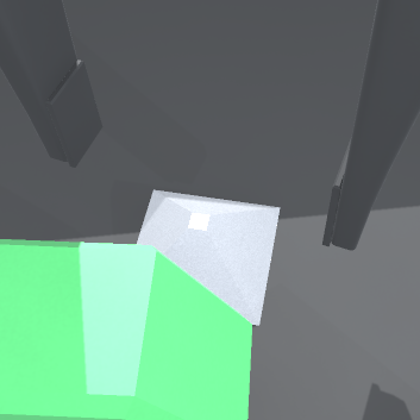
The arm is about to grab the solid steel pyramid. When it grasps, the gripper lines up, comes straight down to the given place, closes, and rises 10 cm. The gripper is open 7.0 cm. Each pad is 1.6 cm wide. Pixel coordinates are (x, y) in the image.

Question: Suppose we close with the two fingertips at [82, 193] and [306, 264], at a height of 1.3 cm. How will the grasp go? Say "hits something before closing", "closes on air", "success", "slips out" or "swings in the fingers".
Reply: slips out
